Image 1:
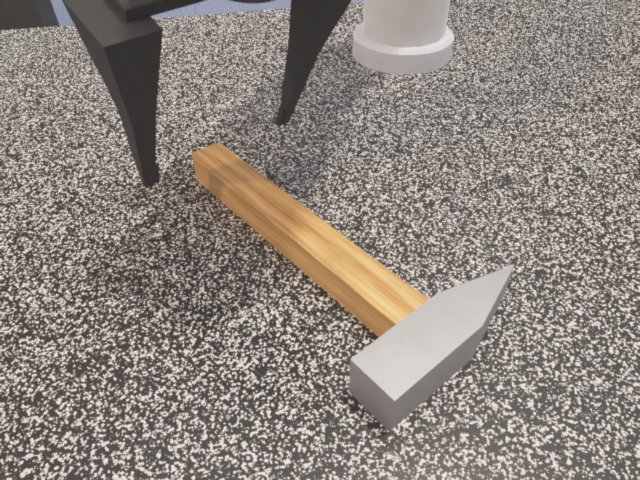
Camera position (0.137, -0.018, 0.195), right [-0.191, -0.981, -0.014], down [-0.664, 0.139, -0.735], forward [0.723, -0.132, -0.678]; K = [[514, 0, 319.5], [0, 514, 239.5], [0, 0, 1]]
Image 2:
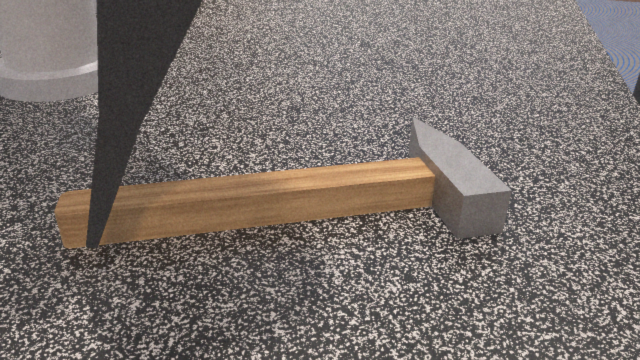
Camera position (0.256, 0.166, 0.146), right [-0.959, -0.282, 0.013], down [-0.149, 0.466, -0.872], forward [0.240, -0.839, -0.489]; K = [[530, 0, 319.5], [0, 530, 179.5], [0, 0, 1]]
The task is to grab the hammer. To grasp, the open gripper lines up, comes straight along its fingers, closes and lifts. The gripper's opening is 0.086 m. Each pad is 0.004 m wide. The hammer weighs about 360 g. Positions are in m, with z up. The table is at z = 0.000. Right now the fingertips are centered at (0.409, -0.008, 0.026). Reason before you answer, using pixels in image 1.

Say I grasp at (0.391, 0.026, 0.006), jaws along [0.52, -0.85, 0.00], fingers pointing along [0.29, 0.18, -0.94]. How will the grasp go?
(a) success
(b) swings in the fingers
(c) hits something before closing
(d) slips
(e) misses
Open fingertips: (101, 233) and (229, 171)
Their height above the table: 0.006 m
Way in: a finger hits the hammer at (235, 159).
Answer: c
